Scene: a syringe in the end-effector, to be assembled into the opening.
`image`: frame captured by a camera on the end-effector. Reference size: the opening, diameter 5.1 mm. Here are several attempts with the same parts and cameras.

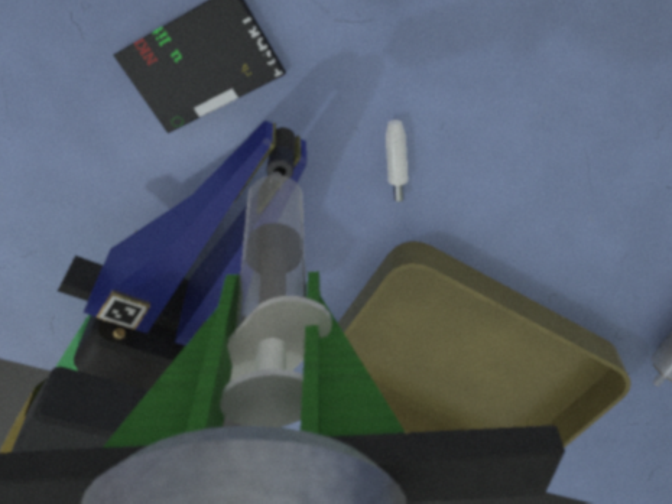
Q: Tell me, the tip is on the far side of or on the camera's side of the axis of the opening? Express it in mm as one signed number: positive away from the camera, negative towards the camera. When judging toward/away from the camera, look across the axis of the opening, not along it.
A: -3.5
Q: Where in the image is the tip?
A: [276, 175]
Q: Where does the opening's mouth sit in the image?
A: [280, 171]
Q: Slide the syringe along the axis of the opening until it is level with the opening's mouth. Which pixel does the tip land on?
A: [277, 164]

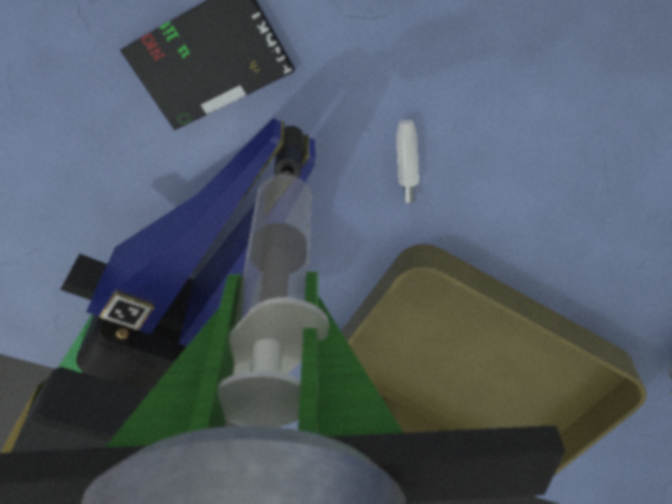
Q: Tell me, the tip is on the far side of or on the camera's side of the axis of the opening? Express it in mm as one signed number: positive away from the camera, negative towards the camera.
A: 0.0
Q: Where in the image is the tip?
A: [287, 175]
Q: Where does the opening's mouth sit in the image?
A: [287, 171]
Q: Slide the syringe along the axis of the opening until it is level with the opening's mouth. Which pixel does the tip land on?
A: [287, 171]

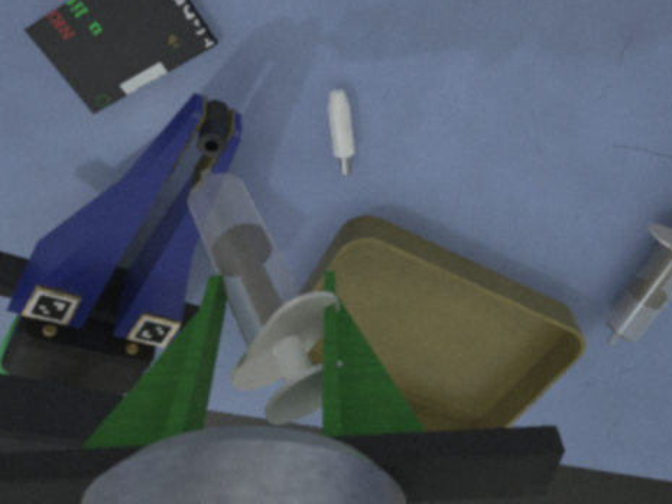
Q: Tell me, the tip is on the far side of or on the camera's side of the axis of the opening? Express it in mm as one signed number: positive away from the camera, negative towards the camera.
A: 5.8
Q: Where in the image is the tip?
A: [206, 172]
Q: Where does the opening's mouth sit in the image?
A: [211, 146]
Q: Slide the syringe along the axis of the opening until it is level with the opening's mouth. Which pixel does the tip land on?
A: [207, 158]

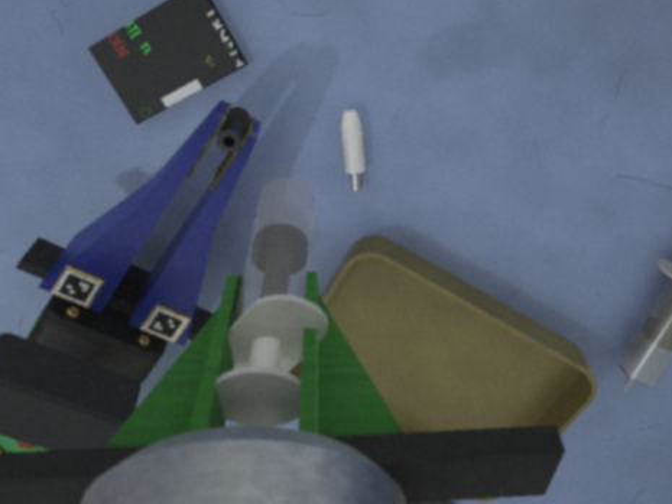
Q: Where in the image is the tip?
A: [290, 178]
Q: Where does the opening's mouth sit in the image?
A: [229, 141]
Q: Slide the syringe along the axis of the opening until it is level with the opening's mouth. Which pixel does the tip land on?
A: [294, 148]

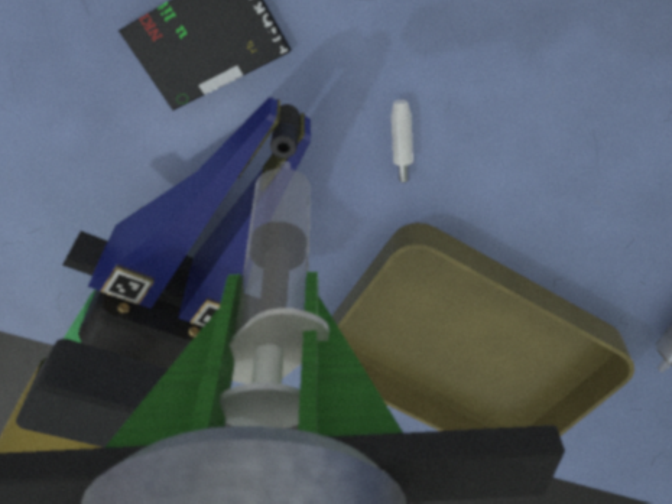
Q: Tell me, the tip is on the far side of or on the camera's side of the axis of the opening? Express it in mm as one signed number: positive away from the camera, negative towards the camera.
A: -0.8
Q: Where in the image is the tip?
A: [285, 165]
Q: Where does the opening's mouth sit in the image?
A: [283, 147]
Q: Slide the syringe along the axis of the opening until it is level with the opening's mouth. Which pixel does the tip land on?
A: [287, 146]
